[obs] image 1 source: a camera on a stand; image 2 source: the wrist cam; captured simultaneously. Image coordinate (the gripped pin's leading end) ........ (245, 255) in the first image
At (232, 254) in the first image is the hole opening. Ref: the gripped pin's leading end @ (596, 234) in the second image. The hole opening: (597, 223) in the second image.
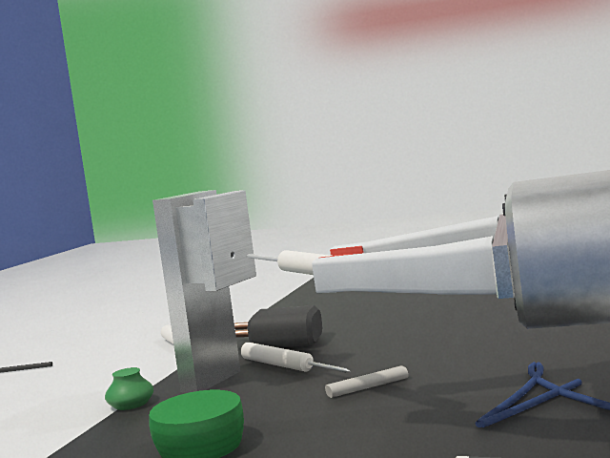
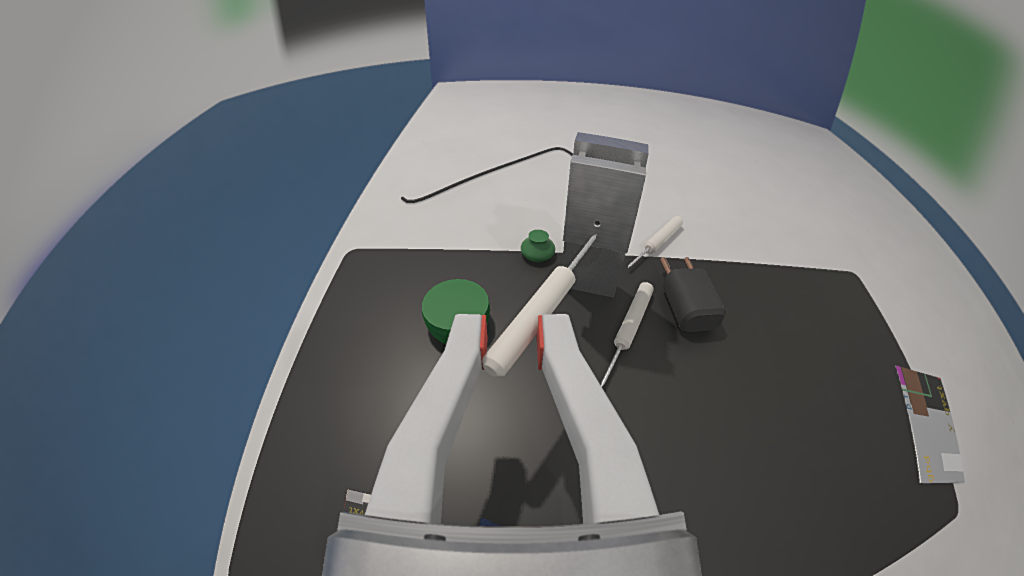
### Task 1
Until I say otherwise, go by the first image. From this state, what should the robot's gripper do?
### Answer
Tilt the gripped pin's back end 5° up in the image and 17° away from the camera, pivoting on its tip. Move the gripped pin 0.6 mm towards the camera. Then slide it straight in.
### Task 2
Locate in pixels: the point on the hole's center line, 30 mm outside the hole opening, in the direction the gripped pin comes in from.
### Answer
(280, 253)
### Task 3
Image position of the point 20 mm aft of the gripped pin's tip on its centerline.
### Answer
(270, 258)
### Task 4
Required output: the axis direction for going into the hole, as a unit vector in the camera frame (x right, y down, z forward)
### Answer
[-0.84, 0.04, 0.55]
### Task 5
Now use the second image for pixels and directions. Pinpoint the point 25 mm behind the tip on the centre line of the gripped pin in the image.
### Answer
(572, 265)
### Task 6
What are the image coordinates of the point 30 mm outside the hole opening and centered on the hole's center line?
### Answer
(589, 263)
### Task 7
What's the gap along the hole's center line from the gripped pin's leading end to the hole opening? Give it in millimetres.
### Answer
8.0 mm
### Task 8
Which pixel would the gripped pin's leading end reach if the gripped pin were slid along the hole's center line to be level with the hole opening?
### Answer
(598, 224)
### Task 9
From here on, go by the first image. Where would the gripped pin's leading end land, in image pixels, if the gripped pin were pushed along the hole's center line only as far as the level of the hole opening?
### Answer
(233, 255)
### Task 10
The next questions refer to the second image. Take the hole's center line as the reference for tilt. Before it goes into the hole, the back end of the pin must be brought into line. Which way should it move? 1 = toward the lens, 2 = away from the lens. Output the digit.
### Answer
1
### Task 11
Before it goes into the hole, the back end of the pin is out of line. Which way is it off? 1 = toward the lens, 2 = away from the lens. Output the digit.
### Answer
2
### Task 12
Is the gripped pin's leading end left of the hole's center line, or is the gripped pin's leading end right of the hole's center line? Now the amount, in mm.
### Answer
0.5 mm right
